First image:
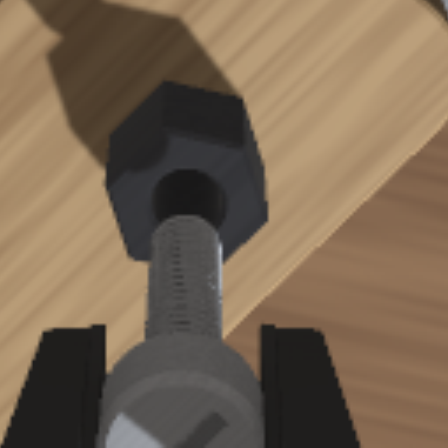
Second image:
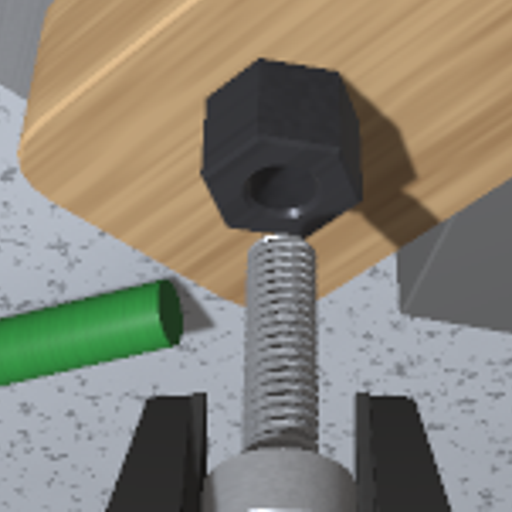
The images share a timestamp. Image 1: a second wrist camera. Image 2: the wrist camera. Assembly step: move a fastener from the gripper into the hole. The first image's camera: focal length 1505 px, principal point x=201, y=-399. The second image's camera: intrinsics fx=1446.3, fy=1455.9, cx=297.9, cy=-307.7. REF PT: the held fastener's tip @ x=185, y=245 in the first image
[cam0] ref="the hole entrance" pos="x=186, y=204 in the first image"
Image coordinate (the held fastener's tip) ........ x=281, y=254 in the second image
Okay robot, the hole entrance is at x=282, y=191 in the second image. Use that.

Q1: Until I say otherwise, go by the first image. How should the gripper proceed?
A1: It's lined up and straight, so slide it straight in.
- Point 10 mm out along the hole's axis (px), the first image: x=185, y=272
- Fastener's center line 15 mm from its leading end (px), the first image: x=183, y=362
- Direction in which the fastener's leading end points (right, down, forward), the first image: [0.00, -0.15, 0.99]
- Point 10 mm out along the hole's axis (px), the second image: x=281, y=293
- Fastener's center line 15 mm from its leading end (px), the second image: x=280, y=427
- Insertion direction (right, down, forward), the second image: [0.00, -0.55, 0.84]
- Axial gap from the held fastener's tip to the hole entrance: 6.3 mm
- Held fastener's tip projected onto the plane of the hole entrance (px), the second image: x=282, y=191
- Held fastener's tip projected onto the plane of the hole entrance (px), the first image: x=186, y=204
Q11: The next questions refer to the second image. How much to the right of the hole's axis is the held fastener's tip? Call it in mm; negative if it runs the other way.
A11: 0.0
